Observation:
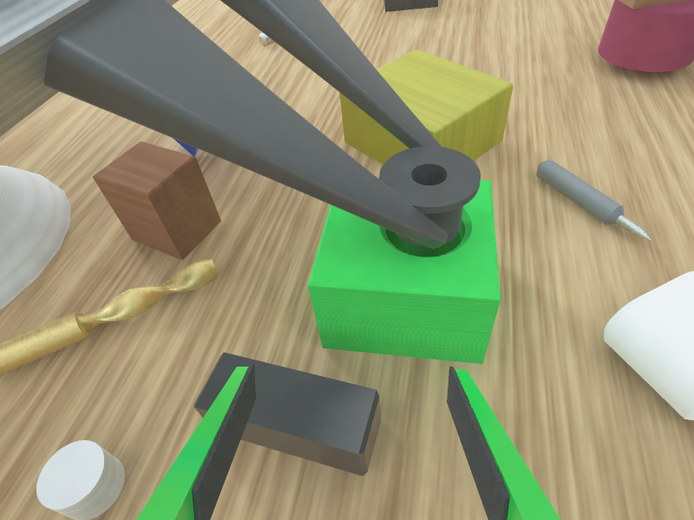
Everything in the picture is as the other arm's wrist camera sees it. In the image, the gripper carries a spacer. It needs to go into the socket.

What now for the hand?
It's lined up and straight, so slide it straight in.
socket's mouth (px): x=425, y=223
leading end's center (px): x=426, y=223
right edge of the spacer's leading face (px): x=460, y=224
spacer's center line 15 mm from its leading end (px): x=428, y=180
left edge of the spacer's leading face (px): x=393, y=222
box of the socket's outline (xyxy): [385, 197, 465, 252]
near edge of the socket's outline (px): x=423, y=252
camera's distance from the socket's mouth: 13.0 cm
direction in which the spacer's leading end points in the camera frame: [0.09, 0.67, 0.73]
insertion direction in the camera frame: [0.09, 0.67, 0.74]
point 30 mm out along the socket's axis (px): x=430, y=130
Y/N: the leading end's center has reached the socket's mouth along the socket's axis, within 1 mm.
yes
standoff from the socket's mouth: 0.2 mm
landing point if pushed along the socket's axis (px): x=426, y=224
